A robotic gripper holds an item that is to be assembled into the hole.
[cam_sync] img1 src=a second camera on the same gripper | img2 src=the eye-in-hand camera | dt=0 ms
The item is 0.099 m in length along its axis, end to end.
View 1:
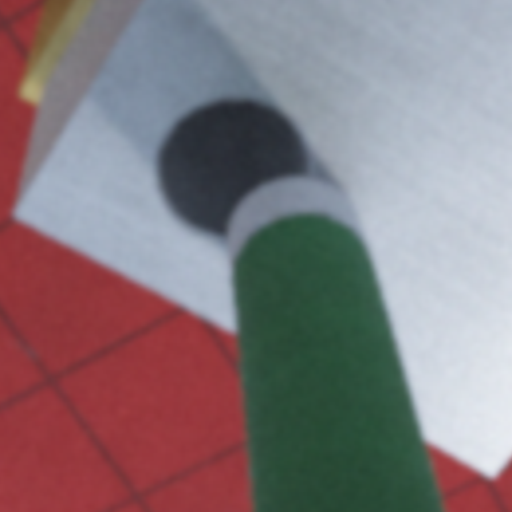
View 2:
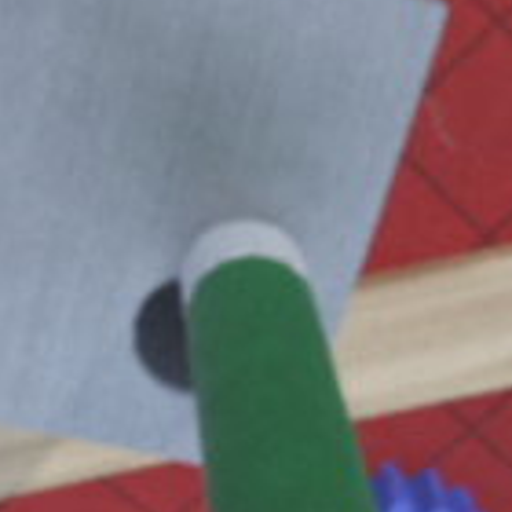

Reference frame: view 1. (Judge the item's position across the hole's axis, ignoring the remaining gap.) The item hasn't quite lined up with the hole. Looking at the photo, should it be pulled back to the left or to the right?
It should be pulled back to the left.

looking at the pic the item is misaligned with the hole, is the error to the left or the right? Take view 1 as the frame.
to the right

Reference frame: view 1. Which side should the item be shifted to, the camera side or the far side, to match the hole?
The camera side, 7.7 mm.
